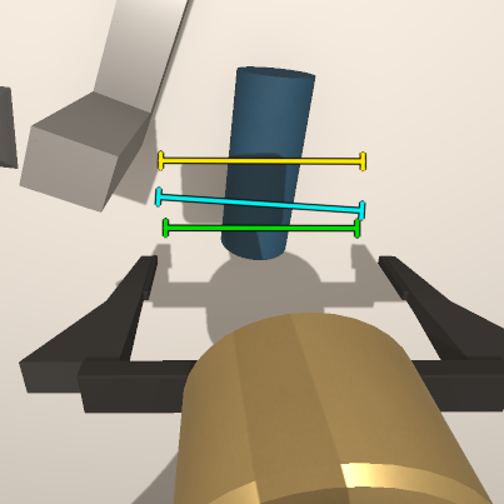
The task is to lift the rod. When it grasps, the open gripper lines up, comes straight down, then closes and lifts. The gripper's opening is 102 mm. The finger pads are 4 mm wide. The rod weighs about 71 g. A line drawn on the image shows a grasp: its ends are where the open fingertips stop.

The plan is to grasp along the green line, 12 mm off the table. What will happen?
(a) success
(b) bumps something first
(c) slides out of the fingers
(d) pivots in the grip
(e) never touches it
a
